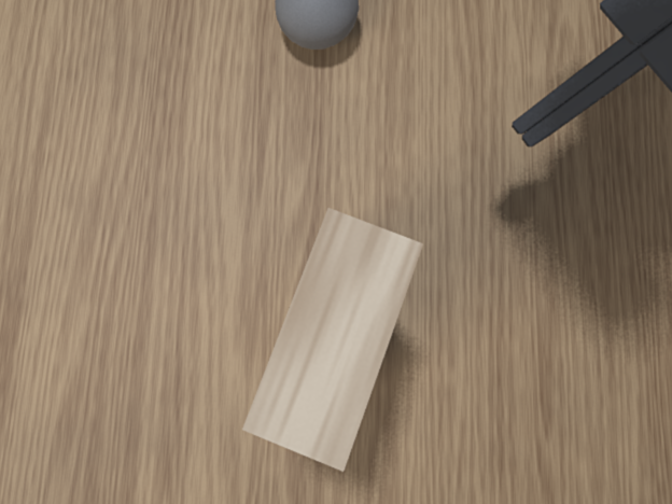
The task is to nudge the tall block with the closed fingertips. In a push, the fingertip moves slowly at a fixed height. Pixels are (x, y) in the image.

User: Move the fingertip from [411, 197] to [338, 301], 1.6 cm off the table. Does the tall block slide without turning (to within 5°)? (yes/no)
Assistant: yes
